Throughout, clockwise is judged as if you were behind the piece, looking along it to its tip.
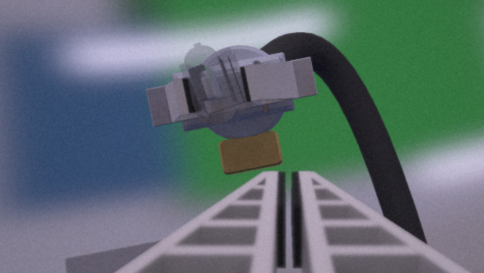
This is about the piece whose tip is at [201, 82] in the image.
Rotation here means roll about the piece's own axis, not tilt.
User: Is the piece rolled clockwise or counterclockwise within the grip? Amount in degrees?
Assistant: clockwise, 8.4 degrees
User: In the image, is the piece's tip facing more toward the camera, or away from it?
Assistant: toward
